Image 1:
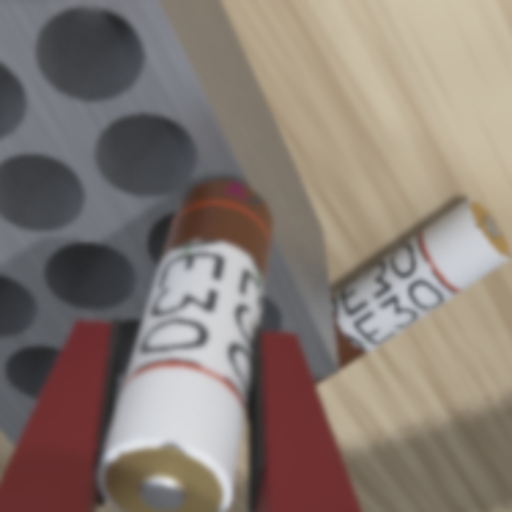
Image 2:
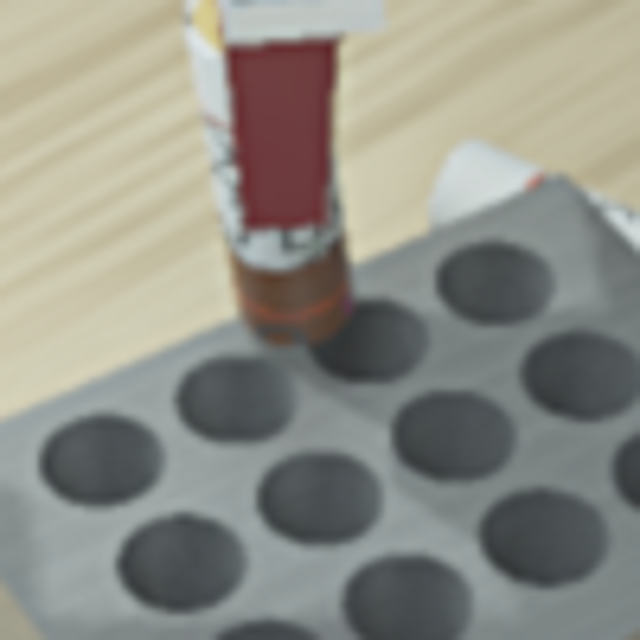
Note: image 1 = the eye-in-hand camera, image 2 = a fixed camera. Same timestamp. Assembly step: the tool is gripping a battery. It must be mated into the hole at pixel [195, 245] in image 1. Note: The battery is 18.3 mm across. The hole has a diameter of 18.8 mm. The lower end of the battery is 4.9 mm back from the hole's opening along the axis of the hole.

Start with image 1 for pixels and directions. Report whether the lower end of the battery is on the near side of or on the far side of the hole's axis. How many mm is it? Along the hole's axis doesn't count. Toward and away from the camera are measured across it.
10.2 mm to the near side
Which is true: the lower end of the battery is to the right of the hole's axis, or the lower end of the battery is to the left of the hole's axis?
right
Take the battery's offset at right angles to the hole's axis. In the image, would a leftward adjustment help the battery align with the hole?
Yes
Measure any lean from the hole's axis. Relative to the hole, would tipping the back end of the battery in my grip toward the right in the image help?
Yes
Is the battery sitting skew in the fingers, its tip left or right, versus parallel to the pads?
right
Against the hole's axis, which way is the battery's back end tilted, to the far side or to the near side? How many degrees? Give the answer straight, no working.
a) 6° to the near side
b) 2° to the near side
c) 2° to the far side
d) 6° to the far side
a
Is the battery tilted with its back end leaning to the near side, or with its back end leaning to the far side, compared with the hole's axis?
near side
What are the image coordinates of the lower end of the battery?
(224, 221)
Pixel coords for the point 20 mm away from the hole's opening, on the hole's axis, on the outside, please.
(192, 319)
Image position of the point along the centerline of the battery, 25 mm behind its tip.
(205, 305)
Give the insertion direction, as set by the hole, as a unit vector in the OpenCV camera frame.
[0.05, -0.64, 0.77]
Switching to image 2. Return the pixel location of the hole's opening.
(368, 340)
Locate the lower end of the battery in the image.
(295, 299)
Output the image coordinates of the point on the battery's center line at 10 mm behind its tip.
(289, 258)
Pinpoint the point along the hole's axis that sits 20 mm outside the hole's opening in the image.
(368, 243)
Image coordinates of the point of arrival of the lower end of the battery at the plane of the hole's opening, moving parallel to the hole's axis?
(295, 322)
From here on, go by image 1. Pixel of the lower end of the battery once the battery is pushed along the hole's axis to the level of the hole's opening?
(224, 205)
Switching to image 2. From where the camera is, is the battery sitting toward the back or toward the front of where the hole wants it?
back
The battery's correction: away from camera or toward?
Toward the camera.
